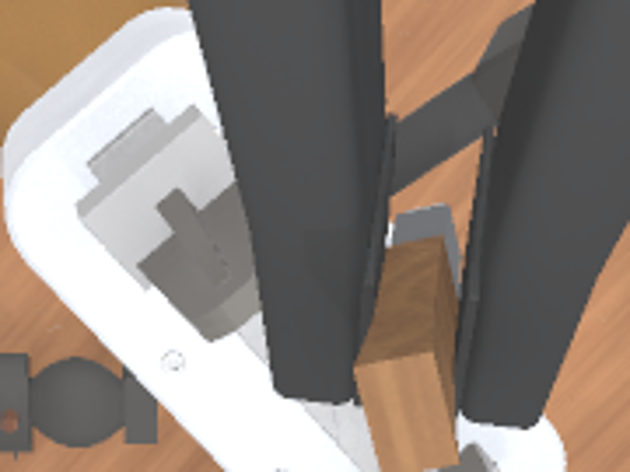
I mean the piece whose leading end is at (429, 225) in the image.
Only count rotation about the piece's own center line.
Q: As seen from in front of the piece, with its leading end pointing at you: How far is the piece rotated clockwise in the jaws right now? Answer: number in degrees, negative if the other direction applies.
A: 20
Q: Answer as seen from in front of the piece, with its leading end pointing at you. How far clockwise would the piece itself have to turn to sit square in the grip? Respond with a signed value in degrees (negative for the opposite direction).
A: -20
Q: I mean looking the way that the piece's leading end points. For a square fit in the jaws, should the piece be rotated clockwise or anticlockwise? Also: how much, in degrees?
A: 20 deg clockwise
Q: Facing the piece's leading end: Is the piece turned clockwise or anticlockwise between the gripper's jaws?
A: clockwise
